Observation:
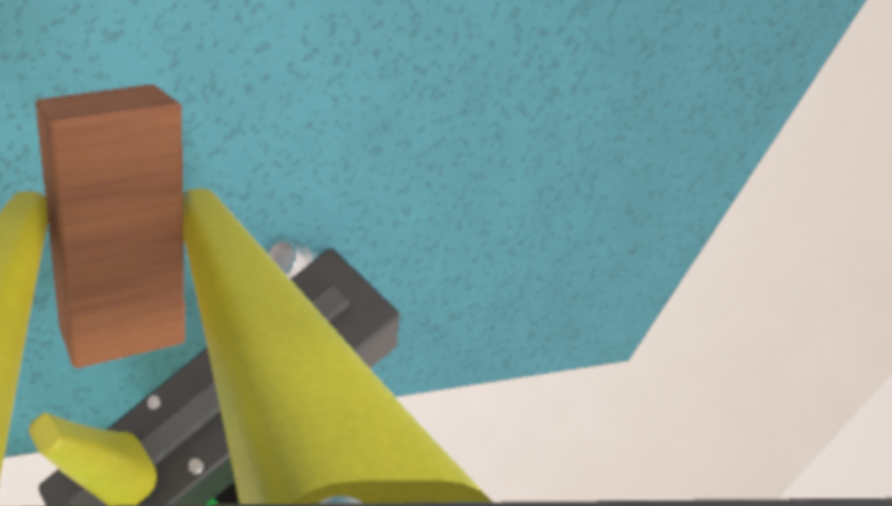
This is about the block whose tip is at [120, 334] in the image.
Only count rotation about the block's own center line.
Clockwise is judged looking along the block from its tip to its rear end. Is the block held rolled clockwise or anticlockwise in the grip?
Clockwise

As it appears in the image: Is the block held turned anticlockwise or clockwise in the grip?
Anticlockwise

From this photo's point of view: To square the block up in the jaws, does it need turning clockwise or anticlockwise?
Clockwise
